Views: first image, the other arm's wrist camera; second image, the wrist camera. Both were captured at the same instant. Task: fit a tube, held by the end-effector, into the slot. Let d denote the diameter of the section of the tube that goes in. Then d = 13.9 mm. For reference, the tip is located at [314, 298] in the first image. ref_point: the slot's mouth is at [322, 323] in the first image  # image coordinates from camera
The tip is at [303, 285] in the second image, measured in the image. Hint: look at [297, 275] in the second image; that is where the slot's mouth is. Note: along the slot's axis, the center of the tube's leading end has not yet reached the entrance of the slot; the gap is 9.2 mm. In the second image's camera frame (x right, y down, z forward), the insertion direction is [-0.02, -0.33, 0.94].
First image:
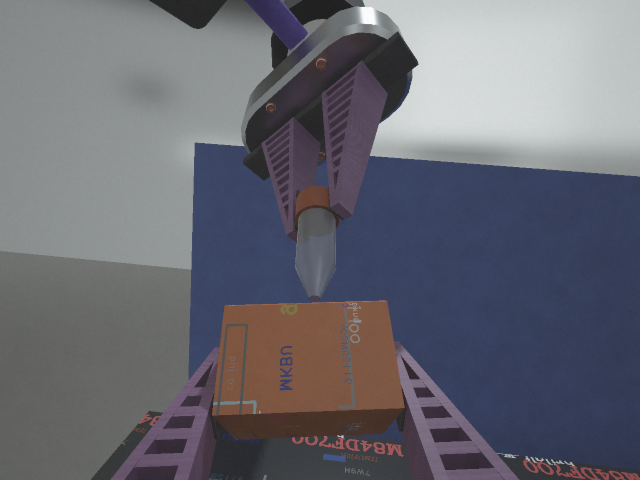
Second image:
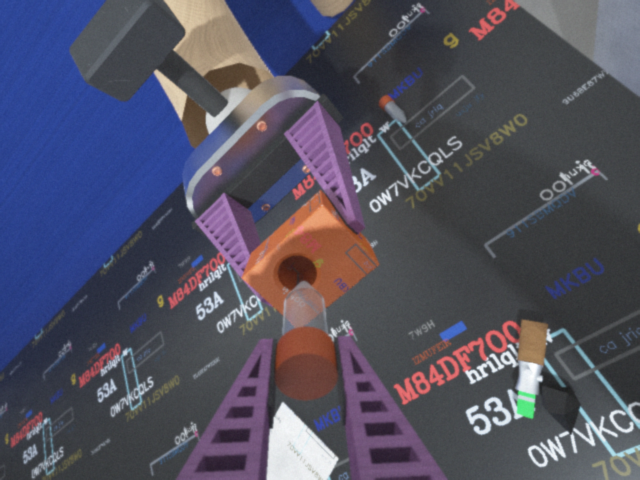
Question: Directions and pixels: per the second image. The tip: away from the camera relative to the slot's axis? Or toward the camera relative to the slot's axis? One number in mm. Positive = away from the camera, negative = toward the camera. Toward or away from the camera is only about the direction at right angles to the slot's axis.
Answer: -0.4
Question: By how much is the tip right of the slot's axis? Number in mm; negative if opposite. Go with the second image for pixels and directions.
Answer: 2.7
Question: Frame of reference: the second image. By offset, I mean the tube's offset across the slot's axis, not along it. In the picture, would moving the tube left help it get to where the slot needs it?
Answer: Yes
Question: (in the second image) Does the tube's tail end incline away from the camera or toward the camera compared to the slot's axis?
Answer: Away
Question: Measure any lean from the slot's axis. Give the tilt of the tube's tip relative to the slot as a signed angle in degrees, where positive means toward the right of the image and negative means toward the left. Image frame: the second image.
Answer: -2°
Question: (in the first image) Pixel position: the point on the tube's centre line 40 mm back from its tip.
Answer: [317, 210]
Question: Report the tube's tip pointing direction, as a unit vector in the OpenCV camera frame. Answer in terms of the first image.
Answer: [-0.02, 0.74, -0.67]
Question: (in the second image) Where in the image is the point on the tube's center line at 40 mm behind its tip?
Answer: [306, 364]
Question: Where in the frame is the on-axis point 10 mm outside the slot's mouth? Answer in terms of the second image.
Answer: [296, 286]
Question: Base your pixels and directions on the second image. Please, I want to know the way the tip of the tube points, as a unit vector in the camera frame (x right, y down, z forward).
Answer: [-0.04, -0.44, 0.90]
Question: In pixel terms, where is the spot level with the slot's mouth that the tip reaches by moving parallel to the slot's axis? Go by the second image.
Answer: [304, 274]
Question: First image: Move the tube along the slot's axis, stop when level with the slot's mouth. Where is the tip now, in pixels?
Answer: [315, 325]
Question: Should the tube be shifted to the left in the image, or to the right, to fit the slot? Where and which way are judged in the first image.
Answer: It should be shifted to the right.
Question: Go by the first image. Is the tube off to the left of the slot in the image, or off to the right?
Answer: It's off to the left.
